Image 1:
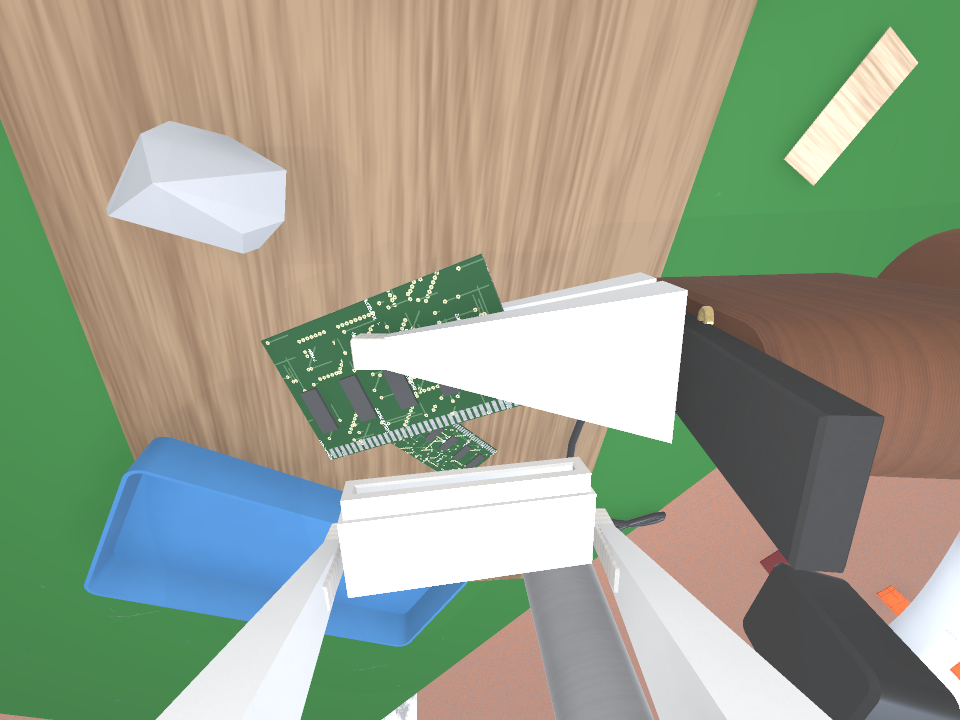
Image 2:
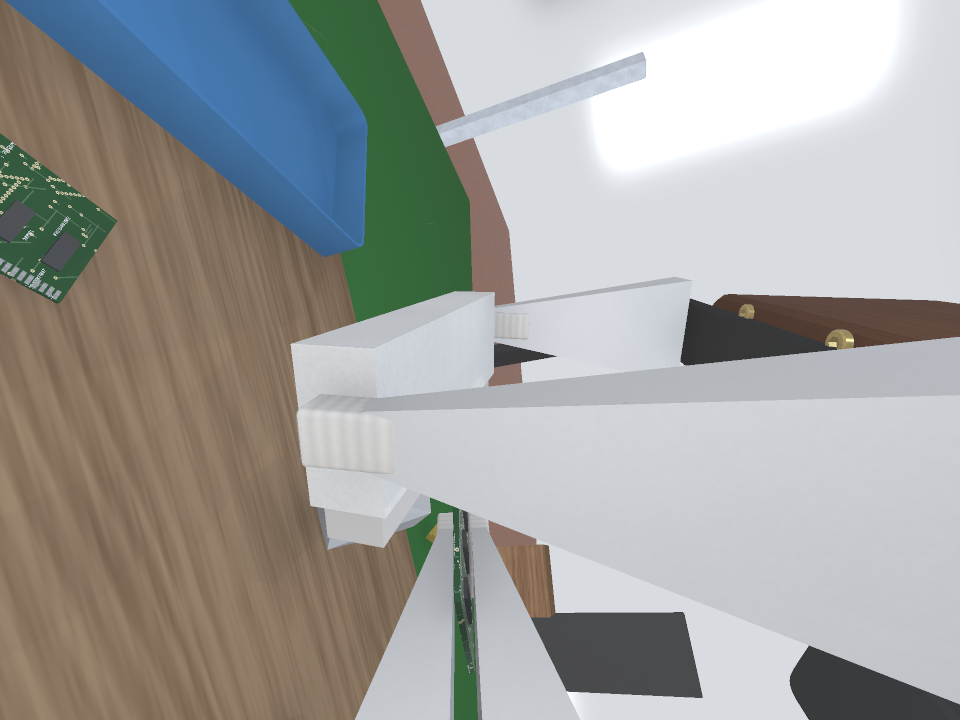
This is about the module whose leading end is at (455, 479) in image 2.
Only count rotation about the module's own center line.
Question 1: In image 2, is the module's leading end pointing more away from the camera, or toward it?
toward

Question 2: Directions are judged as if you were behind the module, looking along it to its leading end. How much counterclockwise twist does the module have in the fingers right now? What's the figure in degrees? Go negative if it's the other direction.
-1

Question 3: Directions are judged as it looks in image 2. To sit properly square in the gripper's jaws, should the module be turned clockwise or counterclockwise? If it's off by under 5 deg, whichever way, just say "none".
none

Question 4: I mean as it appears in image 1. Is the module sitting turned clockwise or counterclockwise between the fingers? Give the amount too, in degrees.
1 deg clockwise
